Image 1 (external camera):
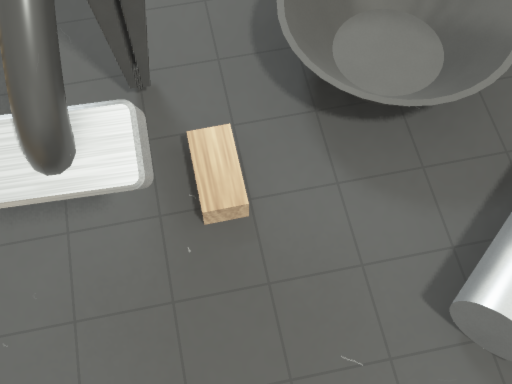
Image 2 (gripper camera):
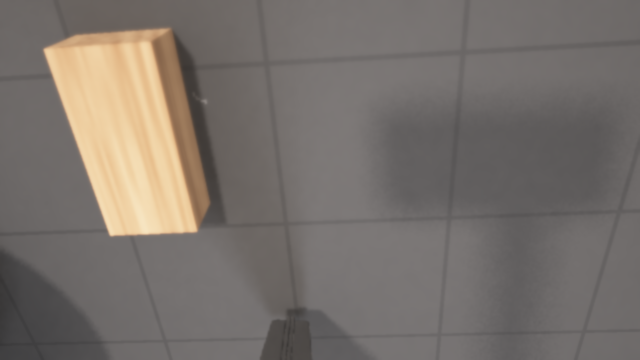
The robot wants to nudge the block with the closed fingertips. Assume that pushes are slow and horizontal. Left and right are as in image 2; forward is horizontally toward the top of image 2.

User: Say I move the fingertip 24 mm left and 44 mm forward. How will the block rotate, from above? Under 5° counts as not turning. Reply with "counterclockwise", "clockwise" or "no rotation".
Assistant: no rotation
